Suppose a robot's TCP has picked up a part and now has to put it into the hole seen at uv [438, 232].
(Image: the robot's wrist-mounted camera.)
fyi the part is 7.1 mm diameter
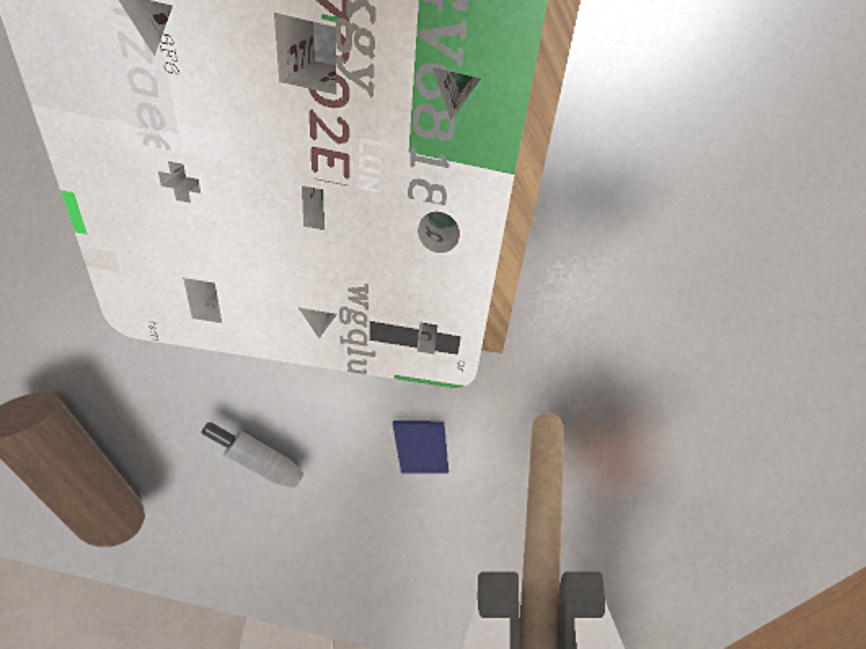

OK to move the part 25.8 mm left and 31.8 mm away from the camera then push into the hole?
Not yet. That move goes the wrong way. Tilt the part's rear end 3.5° right and 13.9° toward the camera, pivoting on its tip. Move the part 25.8 mm left and 31.8 mm toward the camera. Then push it straight in.
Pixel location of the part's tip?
(548, 416)
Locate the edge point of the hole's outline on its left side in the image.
(417, 231)
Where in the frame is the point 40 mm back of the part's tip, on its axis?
(540, 588)
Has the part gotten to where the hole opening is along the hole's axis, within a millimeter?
no
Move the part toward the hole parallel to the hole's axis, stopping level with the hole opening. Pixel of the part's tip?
(543, 360)
